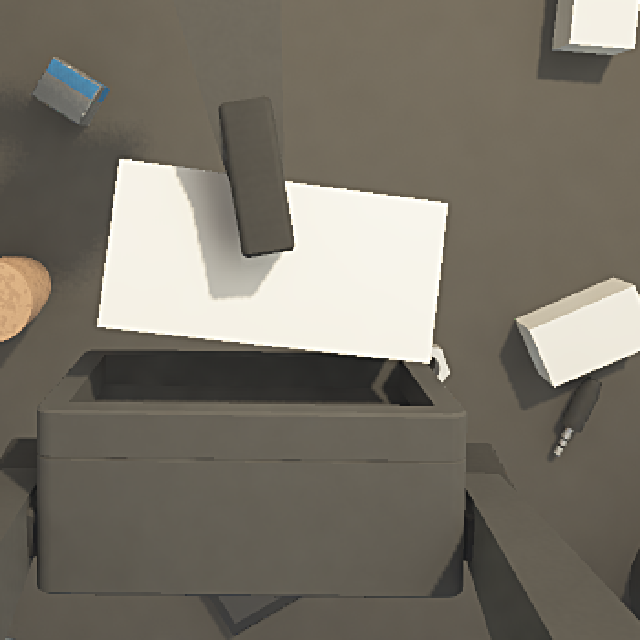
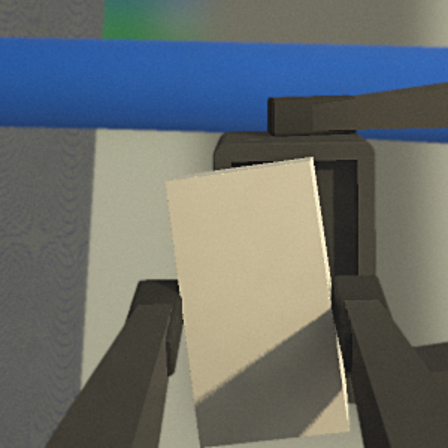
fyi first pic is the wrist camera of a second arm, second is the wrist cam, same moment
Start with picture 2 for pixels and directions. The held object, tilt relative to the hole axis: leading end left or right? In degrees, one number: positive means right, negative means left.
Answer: 5

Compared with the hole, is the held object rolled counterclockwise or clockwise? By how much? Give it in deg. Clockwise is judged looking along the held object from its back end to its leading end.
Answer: Counterclockwise, 8°

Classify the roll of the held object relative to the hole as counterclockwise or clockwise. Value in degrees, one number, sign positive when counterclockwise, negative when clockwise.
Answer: 8

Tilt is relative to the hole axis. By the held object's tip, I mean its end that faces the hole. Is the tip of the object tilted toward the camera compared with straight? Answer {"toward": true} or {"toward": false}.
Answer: {"toward": false}

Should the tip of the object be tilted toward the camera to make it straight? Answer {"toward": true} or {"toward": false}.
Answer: {"toward": true}

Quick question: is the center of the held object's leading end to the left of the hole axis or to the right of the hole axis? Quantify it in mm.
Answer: Left, 6.3 mm

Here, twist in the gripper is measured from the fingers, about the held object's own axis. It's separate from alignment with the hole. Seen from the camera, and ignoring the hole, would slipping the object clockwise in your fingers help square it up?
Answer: Yes

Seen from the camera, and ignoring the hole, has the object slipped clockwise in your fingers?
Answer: No

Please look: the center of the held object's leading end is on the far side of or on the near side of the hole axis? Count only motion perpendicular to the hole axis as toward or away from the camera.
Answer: Near side

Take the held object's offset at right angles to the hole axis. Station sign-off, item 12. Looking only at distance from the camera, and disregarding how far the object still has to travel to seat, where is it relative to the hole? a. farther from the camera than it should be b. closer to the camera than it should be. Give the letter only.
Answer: b

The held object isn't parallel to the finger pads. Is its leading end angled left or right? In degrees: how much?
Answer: Right, 6°

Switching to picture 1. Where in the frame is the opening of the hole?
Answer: [252, 377]

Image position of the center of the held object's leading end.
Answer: [254, 334]

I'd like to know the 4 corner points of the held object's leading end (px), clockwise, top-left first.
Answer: [103, 309], [378, 340], [429, 363], [97, 327]

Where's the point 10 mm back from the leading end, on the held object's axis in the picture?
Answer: [262, 269]

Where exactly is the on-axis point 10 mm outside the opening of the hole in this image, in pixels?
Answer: [253, 309]

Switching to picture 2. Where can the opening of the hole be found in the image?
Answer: [295, 270]

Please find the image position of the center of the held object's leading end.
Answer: [266, 277]

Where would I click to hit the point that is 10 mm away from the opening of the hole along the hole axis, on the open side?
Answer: [298, 286]

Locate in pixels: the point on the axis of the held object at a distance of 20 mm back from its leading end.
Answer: [256, 300]

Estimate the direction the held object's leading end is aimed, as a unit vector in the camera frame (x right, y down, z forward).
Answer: [0.09, 0.06, 0.99]

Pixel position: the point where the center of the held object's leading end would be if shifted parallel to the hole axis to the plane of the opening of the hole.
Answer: [266, 270]

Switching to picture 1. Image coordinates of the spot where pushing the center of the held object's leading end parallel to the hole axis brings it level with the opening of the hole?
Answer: [254, 367]

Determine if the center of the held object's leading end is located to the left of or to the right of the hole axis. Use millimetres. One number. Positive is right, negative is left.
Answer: 0.3
